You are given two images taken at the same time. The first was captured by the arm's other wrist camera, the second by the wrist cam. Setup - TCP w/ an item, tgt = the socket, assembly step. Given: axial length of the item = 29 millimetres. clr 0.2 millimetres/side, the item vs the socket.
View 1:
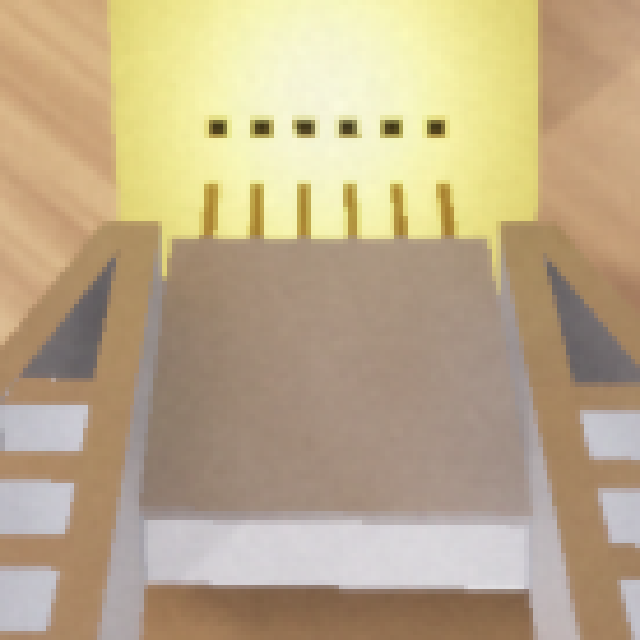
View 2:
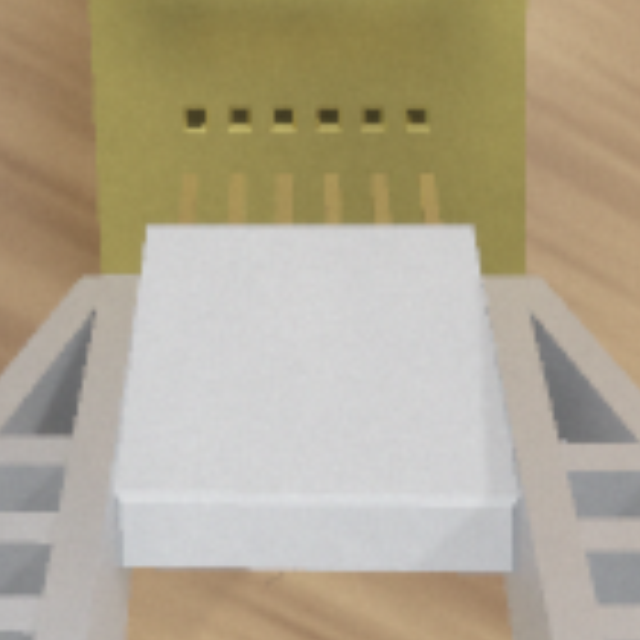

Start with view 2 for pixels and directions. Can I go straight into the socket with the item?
Yes. It's lined up and straight, so guide it straight in.
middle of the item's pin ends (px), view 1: (327,188)
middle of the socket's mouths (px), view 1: (326,127)
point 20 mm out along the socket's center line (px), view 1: (331,329)
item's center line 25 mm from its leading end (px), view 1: (334,490)
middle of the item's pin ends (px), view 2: (308,180)
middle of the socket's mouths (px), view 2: (306,119)
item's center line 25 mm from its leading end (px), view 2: (314,475)
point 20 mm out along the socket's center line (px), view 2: (310,315)
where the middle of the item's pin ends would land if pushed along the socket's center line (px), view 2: (306,120)
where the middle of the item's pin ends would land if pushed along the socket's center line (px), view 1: (326,126)
